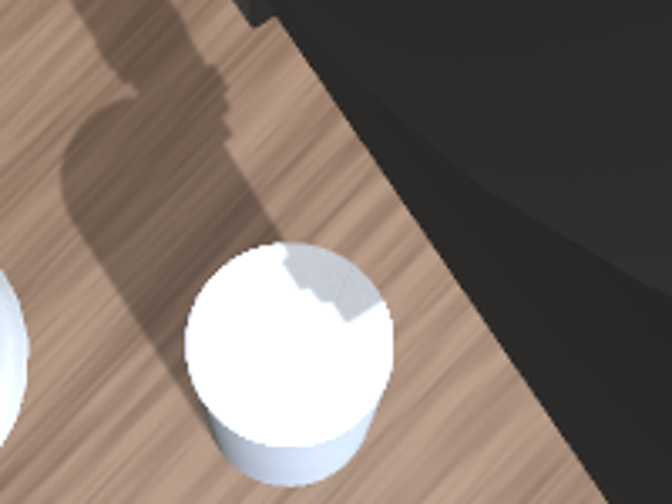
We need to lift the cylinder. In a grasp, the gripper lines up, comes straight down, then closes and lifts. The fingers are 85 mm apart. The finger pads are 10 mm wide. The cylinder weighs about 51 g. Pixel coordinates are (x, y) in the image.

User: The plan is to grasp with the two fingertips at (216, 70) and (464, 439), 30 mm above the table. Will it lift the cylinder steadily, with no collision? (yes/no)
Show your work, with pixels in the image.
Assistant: Way in: clear.
The fingers overlap it by 32 mm from their tips.
They only catch its edge, so the first finger pushes it aside.
Answer: no
